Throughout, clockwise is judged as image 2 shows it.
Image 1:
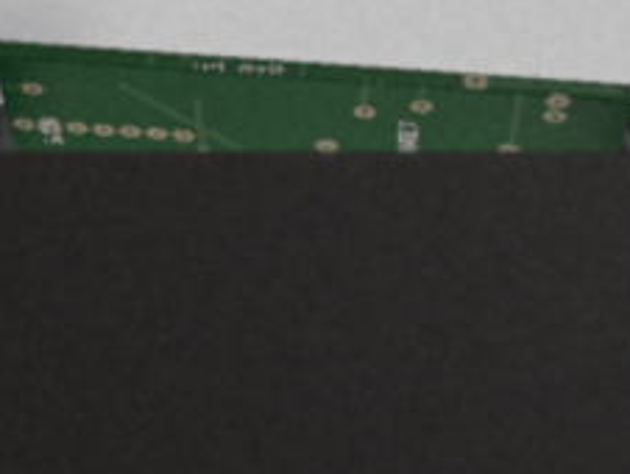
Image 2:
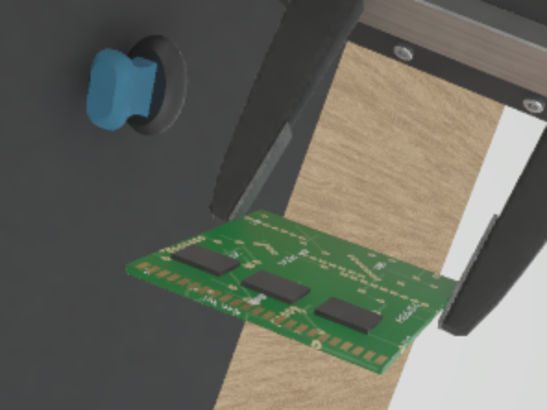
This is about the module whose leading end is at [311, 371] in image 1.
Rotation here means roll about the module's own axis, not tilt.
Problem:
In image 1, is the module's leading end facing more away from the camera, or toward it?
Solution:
Away
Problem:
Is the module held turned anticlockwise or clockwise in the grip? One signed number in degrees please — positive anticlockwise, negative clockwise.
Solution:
5
